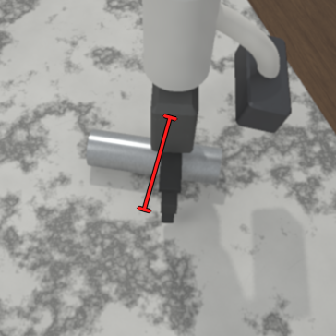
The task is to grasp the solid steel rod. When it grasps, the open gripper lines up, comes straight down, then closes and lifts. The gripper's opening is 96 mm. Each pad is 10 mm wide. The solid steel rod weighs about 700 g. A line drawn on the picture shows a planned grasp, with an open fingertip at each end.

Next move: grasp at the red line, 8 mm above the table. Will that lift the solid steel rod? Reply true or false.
true
